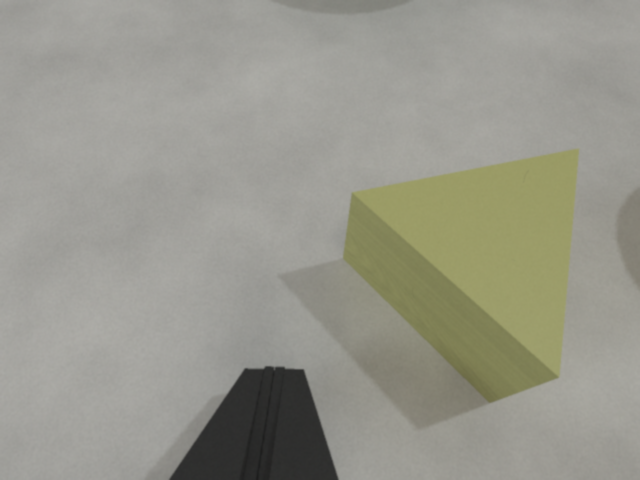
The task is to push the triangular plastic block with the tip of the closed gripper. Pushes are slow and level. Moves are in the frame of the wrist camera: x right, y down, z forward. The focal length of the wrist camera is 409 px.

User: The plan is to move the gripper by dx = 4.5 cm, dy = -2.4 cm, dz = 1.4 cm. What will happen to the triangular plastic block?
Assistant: It slides along with almost no turn.
